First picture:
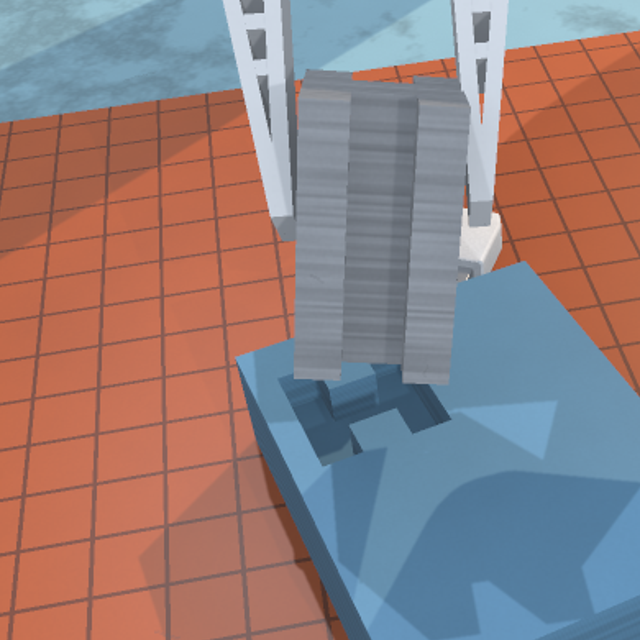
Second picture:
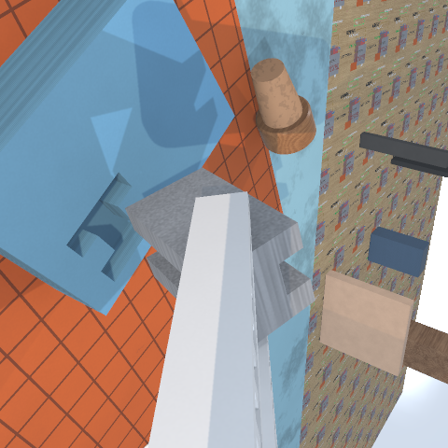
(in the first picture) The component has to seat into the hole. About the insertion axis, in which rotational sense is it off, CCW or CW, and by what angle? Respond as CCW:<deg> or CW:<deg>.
CW:21

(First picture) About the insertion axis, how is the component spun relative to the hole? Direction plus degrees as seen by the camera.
CW 21°

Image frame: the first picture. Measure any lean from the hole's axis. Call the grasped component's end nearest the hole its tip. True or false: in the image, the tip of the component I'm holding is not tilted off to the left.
False

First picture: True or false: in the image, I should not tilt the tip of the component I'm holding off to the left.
True

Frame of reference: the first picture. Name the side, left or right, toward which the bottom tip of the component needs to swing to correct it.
right

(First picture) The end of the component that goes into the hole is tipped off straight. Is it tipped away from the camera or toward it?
toward

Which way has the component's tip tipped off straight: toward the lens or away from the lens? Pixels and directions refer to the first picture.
Toward the lens, by 19°.

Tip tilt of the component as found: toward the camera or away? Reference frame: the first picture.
As found, the tip is tilted 19° toward the camera.

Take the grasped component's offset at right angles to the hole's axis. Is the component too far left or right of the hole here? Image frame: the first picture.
right

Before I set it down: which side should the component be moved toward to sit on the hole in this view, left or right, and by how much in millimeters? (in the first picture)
Left, 3 millimeters

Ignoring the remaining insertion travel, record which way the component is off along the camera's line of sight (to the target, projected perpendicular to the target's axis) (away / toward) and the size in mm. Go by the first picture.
Toward, 9 mm

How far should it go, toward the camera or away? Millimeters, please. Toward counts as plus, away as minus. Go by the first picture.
-9 mm

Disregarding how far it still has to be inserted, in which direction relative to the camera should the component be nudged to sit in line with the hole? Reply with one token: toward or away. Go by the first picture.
away
